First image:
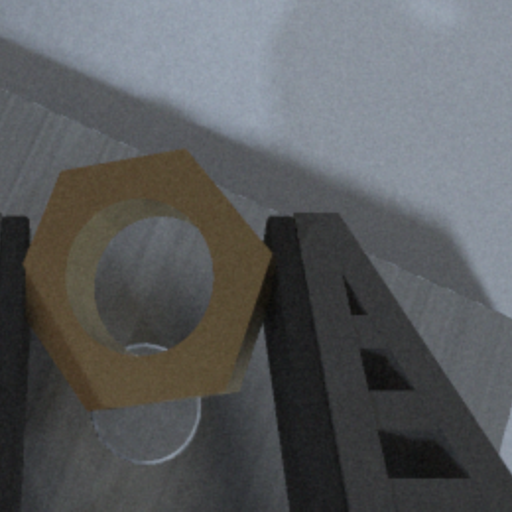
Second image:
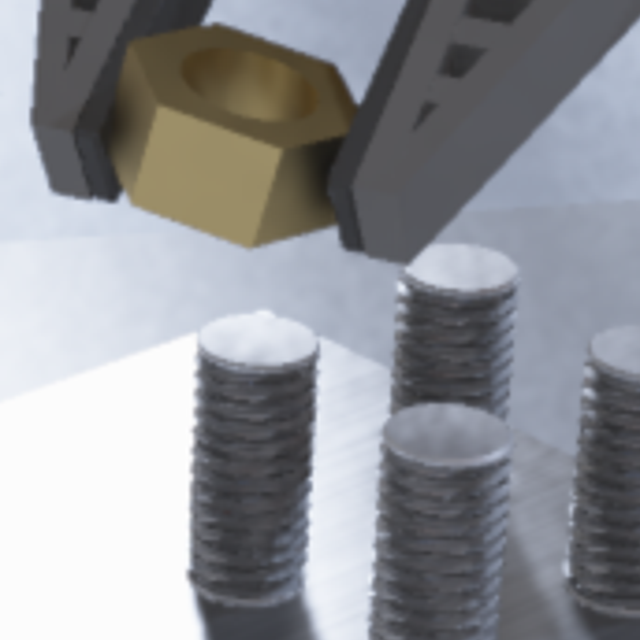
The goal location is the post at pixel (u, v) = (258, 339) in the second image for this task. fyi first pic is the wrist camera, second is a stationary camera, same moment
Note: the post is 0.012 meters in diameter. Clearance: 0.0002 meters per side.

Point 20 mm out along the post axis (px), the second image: (269, 138)
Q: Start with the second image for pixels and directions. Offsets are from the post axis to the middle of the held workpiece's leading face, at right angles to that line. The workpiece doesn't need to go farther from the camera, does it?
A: Yes, it does.
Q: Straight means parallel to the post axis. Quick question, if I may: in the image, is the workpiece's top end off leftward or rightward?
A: It is off 12.3° rightward.
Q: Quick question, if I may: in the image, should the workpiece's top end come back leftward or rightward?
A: It should come back 12.3° leftward.
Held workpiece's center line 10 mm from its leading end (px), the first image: (138, 275)
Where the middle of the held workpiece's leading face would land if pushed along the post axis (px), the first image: (150, 300)
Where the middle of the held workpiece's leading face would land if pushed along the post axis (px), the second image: (209, 380)
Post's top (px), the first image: (145, 402)
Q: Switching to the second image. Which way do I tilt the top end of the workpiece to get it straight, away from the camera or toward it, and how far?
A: Away from the camera, 5.6 degrees
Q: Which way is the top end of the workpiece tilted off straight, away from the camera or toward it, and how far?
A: Toward the camera, 5.6 degrees
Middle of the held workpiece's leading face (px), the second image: (219, 184)
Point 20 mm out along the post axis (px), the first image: (156, 408)
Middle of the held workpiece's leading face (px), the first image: (160, 286)
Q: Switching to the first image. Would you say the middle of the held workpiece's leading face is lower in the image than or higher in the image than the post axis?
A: Higher
